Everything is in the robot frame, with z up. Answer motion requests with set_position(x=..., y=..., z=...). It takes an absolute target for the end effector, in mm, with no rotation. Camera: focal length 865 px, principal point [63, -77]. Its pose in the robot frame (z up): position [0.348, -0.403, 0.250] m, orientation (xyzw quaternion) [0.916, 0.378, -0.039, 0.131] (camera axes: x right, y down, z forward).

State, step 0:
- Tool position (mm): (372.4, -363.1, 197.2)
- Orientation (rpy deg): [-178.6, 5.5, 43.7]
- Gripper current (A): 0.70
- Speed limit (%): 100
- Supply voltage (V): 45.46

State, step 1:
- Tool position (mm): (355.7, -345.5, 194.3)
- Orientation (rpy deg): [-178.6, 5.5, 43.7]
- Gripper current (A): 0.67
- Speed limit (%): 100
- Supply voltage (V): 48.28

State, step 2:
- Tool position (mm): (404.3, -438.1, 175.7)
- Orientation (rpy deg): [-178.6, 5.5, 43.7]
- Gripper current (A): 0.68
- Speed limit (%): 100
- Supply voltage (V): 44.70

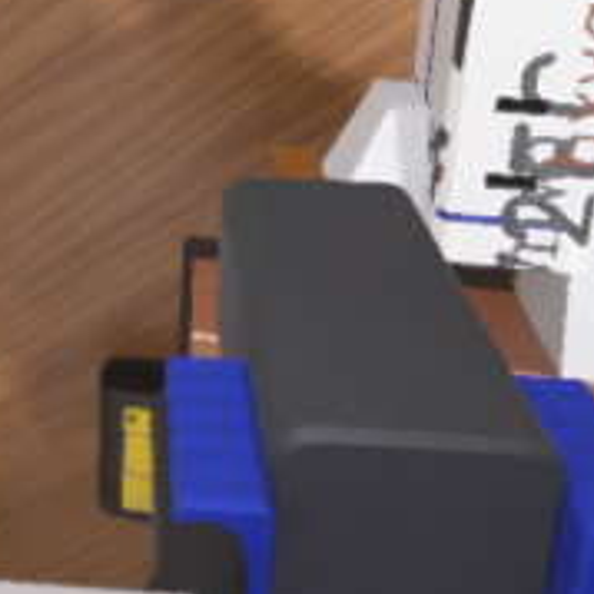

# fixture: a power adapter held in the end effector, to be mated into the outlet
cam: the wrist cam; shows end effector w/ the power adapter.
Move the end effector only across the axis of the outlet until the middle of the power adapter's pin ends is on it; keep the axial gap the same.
set_position(x=426.8, y=-412.3, z=175.8)
